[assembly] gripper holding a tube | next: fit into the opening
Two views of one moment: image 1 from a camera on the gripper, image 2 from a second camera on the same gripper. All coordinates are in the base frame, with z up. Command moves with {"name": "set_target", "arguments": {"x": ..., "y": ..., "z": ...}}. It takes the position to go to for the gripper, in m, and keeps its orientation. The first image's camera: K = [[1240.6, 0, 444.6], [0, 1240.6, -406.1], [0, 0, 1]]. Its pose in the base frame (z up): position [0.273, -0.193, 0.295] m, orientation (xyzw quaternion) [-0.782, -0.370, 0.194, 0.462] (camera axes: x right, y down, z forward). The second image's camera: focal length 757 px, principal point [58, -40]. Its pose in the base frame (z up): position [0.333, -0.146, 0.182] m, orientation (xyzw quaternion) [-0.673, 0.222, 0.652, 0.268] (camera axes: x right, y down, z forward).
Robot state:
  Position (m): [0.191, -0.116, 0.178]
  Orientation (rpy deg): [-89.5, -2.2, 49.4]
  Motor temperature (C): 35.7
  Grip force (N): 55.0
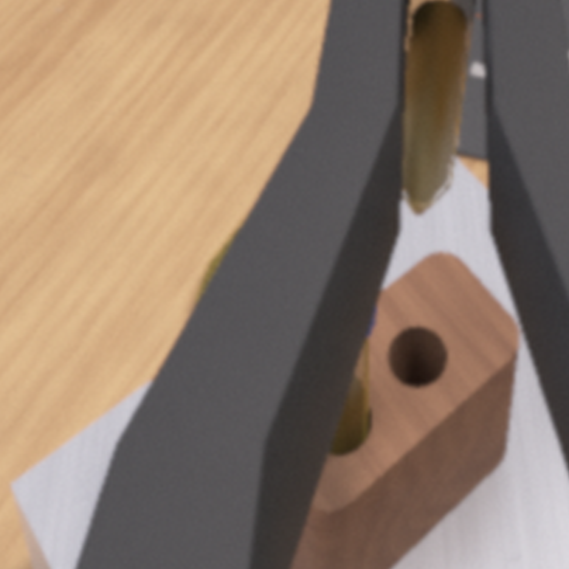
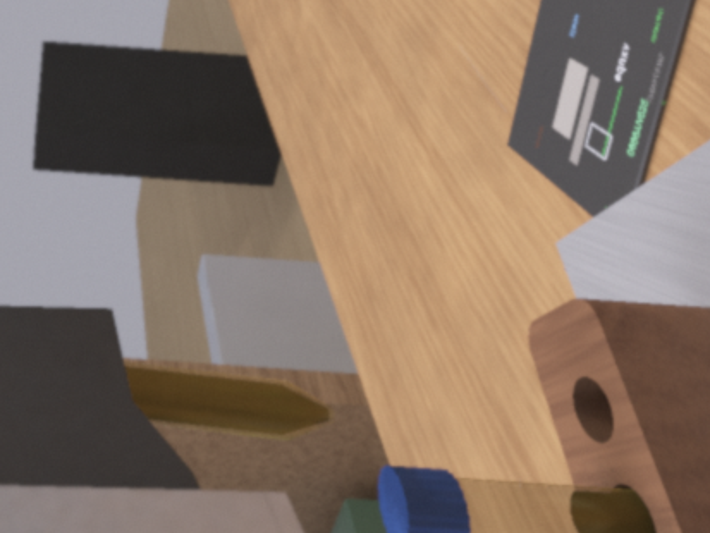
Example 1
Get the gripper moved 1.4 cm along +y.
{"name": "set_target", "arguments": {"x": 0.191, "y": -0.102, "z": 0.178}}
